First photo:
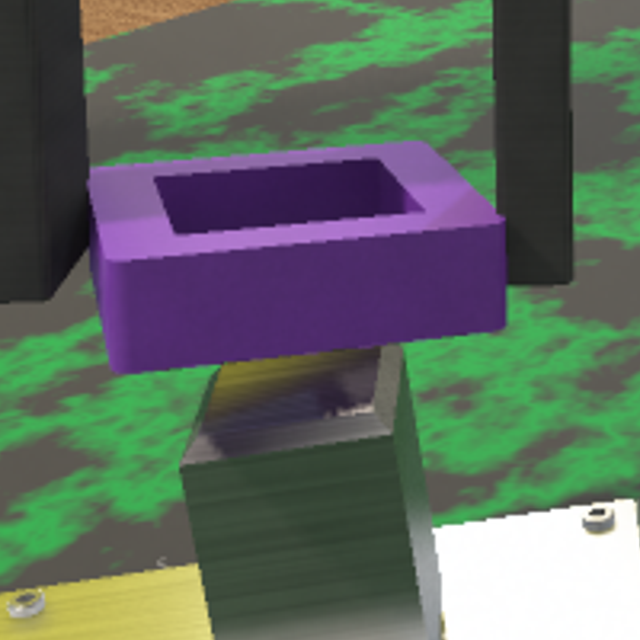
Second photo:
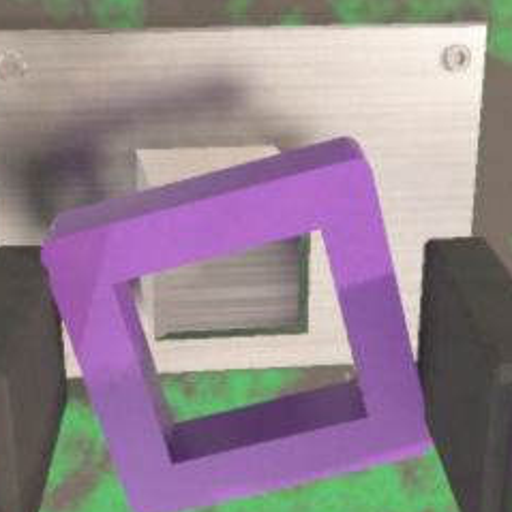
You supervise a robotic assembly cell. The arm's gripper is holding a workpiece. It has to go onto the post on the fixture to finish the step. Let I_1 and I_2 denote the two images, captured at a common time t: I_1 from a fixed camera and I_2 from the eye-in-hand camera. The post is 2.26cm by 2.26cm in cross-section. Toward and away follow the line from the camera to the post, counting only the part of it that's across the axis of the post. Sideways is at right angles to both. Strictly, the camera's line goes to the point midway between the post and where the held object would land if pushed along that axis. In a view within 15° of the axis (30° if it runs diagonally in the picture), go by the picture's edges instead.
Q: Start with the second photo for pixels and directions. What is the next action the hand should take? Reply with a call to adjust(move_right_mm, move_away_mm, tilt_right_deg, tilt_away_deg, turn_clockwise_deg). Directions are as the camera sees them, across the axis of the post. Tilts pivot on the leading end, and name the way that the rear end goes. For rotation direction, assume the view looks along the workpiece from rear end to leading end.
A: adjust(2.3, -4.0, 8, -1, 15)
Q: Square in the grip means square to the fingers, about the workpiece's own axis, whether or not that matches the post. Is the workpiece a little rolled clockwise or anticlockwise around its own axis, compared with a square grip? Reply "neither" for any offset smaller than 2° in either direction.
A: Anticlockwise
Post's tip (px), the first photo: (294, 386)
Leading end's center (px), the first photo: (288, 296)
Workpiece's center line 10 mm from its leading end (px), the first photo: (284, 209)
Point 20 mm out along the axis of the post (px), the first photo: (263, 217)
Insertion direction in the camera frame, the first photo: [0.12, 0.96, 0.23]
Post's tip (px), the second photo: (233, 266)
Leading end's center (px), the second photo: (240, 317)
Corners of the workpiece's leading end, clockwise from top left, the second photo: (48, 215), (356, 131), (419, 411), (139, 478)
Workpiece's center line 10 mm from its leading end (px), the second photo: (242, 346)
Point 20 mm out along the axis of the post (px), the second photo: (256, 308)
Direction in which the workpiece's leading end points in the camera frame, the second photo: [0.01, -0.41, 0.91]
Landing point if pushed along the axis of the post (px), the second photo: (231, 298)
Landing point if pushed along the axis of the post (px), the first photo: (301, 369)
